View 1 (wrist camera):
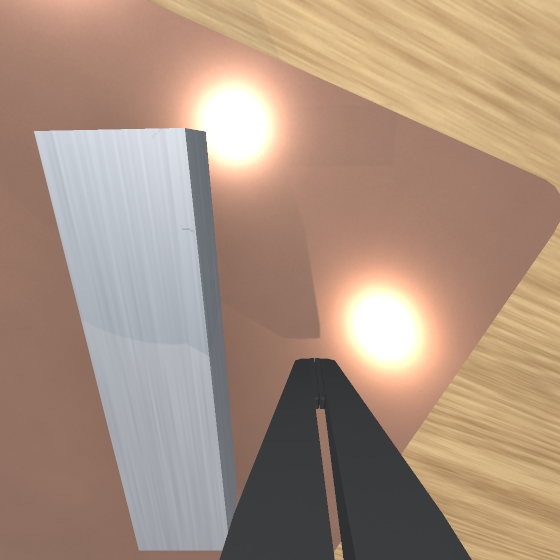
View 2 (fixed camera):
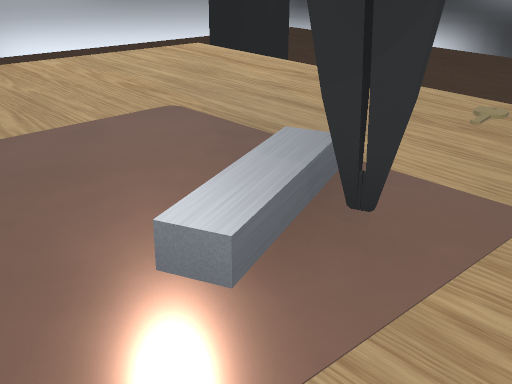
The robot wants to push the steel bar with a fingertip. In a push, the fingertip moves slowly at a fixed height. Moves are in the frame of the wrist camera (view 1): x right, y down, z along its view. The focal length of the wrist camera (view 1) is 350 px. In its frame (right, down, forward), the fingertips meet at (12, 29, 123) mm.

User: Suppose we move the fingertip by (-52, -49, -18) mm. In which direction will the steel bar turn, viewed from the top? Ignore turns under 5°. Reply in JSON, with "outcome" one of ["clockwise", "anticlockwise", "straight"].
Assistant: {"outcome": "anticlockwise"}

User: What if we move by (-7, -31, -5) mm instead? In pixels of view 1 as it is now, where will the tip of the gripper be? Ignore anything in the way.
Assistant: (294, 273)
